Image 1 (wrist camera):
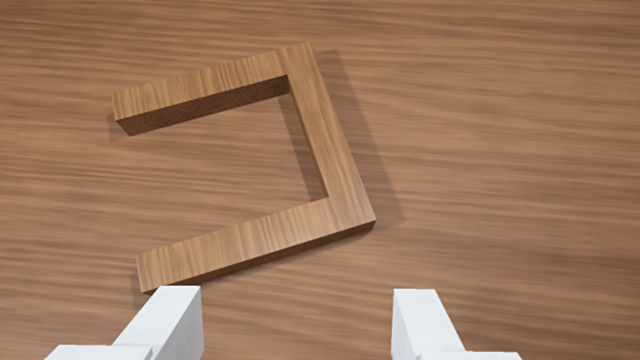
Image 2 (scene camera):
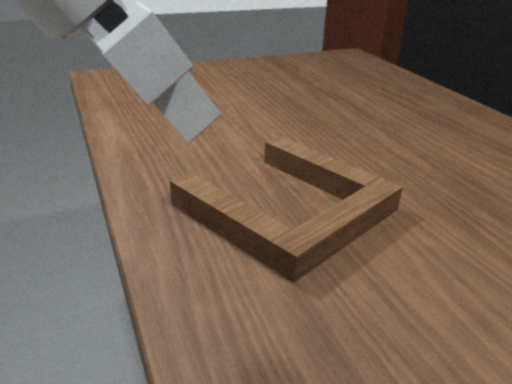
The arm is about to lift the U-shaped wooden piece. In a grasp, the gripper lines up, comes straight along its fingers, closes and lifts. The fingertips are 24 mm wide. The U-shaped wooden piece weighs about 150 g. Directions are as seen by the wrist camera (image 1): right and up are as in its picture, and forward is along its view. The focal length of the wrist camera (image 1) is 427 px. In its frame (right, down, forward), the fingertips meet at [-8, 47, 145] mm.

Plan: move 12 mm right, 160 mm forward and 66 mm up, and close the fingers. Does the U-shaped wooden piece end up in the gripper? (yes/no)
yes

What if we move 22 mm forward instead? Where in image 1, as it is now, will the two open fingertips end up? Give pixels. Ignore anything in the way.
[218, 298] and [382, 300]

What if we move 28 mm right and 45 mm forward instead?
[293, 283] and [437, 285]

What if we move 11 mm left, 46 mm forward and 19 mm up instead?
[208, 240] and [350, 241]

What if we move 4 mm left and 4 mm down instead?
[192, 326] and [379, 329]
